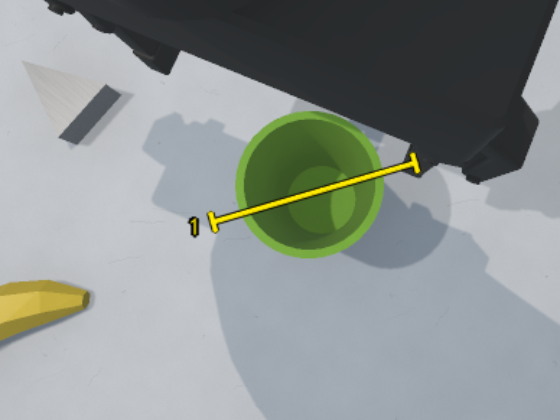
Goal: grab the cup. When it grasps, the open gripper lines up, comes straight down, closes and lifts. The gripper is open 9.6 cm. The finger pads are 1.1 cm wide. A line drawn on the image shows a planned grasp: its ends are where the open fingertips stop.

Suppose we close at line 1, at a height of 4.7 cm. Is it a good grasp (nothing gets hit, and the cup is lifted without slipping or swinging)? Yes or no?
Yes
